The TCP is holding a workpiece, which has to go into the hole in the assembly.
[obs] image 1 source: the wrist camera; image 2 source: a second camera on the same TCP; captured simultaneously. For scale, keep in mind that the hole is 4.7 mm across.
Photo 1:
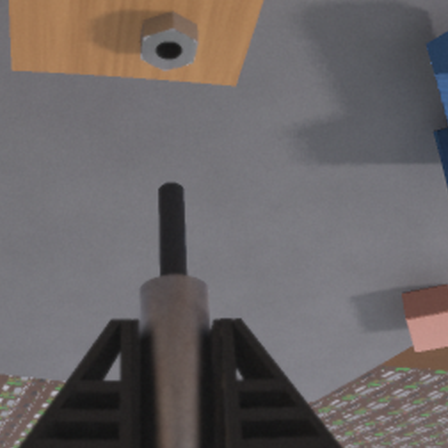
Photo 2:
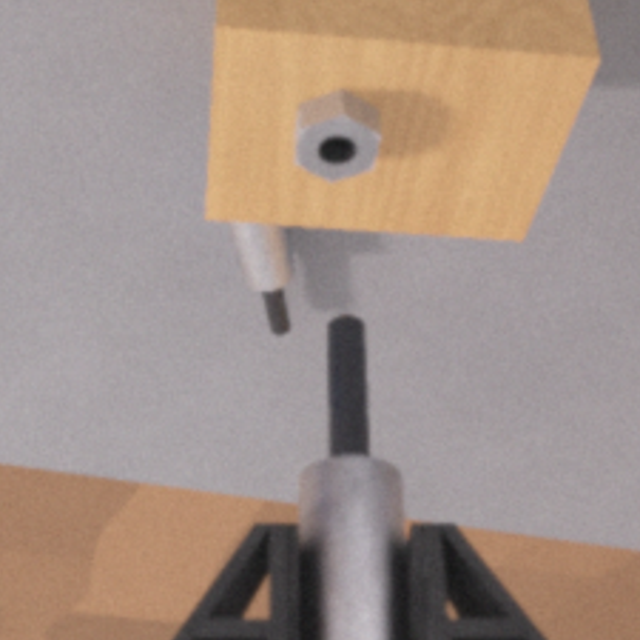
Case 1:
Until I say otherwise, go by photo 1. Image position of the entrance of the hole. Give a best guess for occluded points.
[168, 50]
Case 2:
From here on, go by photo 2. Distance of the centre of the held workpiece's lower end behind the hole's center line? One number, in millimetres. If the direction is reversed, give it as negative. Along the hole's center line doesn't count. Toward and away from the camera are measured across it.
-2.5
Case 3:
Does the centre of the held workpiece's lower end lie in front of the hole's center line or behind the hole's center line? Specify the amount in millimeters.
In front, 2.5 mm
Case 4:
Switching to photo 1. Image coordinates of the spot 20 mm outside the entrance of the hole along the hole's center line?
[171, 141]
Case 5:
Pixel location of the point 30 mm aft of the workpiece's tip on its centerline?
[175, 369]
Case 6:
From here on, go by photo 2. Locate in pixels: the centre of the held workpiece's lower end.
[345, 322]
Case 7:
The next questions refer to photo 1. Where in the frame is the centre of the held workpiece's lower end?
[170, 187]
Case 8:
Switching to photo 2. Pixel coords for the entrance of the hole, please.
[337, 150]
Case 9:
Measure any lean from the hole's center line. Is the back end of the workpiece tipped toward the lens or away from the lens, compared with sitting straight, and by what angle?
Away from the lens, 2°
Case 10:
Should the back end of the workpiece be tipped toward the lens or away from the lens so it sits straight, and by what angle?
Toward the lens, 2°
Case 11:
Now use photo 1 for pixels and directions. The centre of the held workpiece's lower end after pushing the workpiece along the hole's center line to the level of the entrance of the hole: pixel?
[167, 60]
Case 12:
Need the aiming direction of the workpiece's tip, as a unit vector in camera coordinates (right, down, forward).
[0.00, -0.86, 0.51]
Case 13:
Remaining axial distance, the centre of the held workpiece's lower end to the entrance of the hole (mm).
26.8 mm
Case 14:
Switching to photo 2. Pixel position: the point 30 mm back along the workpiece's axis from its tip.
[353, 602]
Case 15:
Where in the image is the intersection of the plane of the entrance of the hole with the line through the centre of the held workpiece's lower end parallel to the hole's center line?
[339, 134]
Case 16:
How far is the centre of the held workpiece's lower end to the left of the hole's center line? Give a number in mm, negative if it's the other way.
-0.3
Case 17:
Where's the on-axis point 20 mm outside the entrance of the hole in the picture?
[341, 284]
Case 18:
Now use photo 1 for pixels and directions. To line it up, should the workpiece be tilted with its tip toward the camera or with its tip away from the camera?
Tilt it 2° with its tip toward the camera.
